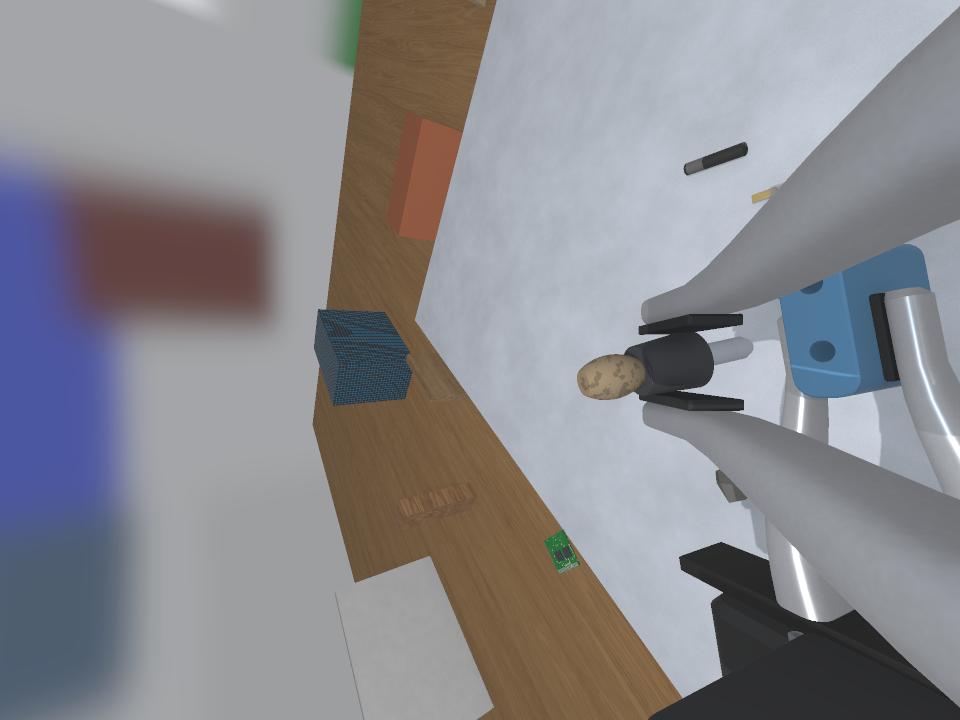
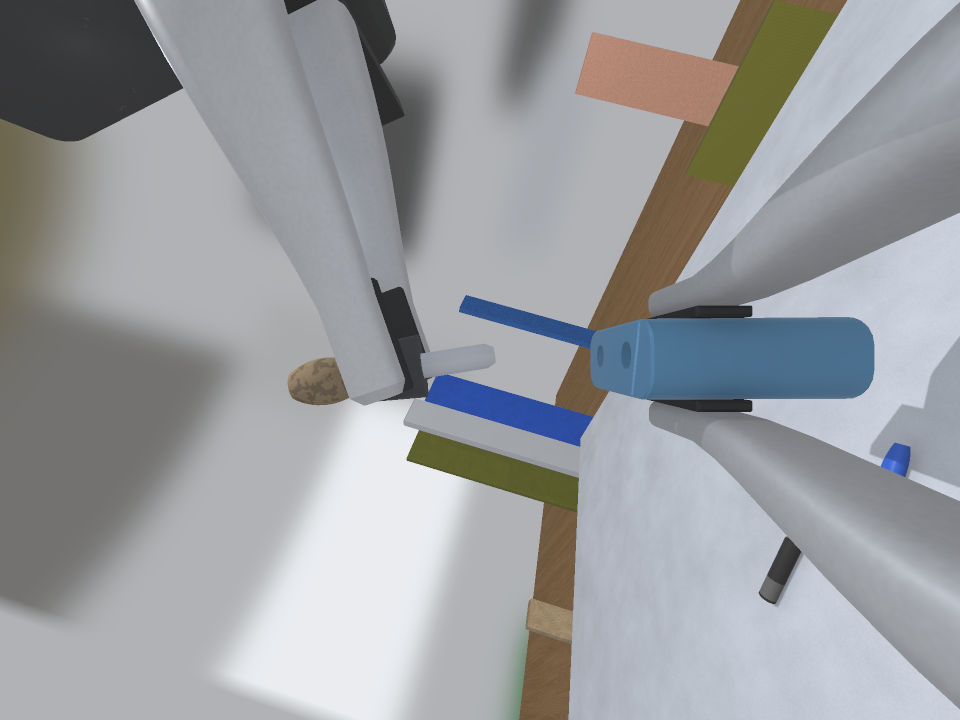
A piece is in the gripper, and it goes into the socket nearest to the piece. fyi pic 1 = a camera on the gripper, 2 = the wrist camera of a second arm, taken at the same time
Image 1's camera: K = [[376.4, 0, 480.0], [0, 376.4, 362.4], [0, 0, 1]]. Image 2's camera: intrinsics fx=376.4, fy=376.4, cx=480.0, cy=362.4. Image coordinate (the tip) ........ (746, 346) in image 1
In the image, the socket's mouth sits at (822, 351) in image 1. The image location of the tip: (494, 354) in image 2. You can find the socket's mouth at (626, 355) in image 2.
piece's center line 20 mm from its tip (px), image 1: (670, 363)
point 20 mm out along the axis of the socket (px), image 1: (766, 358)
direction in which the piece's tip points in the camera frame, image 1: [0.96, -0.20, 0.17]
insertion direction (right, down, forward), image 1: [0.94, -0.10, 0.32]
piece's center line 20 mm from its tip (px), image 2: (398, 369)
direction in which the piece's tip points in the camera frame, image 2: [0.99, -0.16, 0.06]
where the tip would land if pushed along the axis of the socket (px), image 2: (620, 353)
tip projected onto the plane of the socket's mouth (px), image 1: (821, 337)

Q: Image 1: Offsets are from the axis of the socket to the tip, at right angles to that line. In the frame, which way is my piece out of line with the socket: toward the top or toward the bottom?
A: top

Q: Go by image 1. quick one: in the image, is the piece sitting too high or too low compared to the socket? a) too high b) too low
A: a

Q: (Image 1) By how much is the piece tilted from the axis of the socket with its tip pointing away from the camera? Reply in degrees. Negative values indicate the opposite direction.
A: -9

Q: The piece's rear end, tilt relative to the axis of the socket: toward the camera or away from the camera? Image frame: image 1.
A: away

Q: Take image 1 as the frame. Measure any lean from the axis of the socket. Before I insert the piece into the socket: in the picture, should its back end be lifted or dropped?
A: Lifted

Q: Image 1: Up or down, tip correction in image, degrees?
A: Down 5°
